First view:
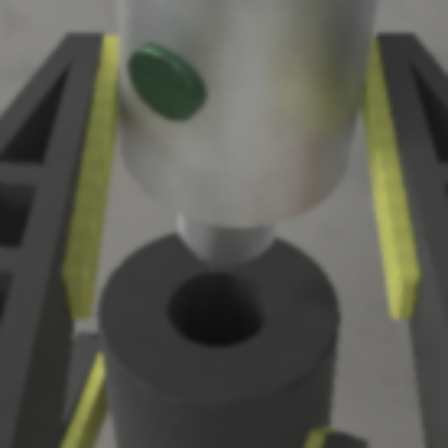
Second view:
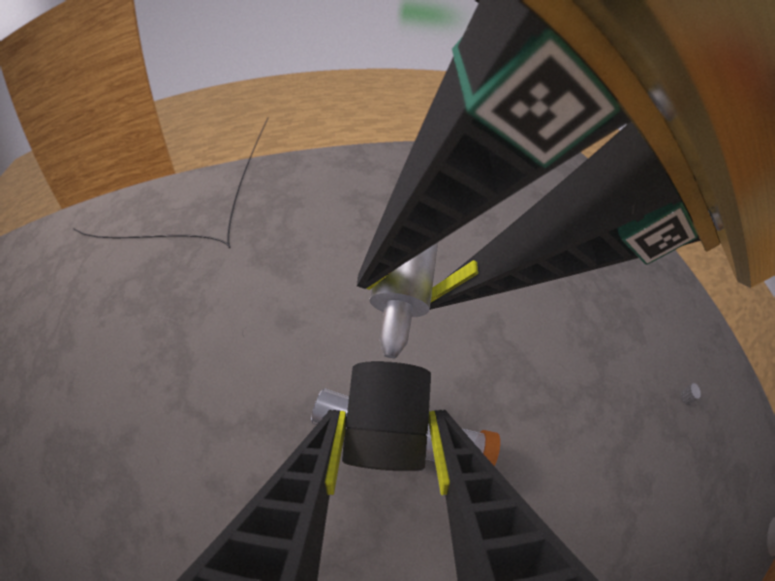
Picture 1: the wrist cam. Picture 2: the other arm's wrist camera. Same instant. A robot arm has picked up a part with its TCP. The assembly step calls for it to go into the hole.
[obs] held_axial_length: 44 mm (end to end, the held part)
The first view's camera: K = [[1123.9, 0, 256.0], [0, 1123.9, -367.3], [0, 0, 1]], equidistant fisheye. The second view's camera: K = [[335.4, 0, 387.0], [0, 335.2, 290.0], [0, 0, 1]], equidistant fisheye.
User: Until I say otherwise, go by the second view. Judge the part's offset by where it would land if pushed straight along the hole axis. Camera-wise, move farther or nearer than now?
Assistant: Nearer

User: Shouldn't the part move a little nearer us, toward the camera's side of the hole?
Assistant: Yes

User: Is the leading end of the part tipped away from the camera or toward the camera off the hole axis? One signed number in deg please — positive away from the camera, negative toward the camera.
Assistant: 1.4

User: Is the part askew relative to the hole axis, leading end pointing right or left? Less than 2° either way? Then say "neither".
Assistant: Left

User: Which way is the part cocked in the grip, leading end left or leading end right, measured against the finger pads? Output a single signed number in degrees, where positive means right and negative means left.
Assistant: -3.7

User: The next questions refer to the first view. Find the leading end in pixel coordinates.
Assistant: (224, 255)

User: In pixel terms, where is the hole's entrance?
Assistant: (218, 308)

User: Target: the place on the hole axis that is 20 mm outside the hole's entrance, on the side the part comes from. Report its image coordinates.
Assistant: (214, 171)

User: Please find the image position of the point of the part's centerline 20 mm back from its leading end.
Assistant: (237, 118)

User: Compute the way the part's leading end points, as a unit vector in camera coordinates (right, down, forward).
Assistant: [-0.07, 0.93, 0.36]

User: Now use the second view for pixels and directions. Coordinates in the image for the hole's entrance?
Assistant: (391, 370)

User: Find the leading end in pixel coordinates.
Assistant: (390, 356)

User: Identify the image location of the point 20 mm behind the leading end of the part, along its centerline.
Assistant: (400, 298)

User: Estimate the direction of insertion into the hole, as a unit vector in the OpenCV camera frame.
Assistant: [-0.09, 0.90, -0.43]

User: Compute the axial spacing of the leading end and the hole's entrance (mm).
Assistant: 5.0

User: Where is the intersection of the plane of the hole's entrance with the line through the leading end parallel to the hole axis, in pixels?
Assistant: (388, 372)

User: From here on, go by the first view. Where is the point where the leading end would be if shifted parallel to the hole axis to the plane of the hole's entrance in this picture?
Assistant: (225, 286)
